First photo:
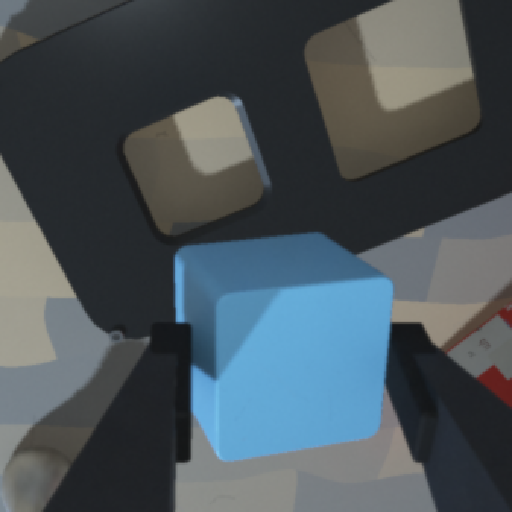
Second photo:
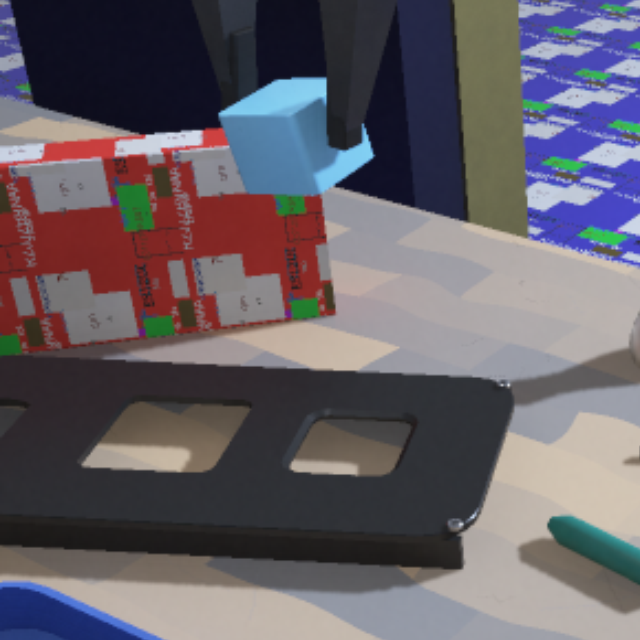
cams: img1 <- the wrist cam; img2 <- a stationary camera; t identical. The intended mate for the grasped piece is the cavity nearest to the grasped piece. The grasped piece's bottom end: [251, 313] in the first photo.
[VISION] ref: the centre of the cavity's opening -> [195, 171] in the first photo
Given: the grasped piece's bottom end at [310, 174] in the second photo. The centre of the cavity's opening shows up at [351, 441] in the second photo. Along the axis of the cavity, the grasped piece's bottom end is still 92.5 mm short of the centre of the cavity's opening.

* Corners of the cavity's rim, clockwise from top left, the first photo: [117, 140], [230, 91], [269, 201], [164, 244]
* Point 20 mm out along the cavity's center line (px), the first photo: [203, 193]
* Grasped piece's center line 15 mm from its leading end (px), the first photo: [282, 347]
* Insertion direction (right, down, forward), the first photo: [-0.09, -0.49, 0.87]
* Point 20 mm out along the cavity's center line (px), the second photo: [344, 388]
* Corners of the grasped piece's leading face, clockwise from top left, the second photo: [243, 194], [304, 154], [377, 155], [318, 196]
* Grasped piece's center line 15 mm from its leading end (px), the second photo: [294, 126]
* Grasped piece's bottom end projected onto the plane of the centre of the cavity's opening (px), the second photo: [345, 442]
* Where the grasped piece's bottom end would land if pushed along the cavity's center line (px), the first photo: [199, 166]

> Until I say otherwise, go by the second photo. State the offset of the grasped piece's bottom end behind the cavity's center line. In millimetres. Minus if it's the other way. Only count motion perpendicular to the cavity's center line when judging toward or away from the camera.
-0.4

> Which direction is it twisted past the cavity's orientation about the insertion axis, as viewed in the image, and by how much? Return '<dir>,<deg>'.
clockwise,22

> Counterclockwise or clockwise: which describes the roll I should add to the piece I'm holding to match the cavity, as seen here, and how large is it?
Counterclockwise, 22°.

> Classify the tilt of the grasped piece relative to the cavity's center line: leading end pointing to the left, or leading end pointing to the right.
Right
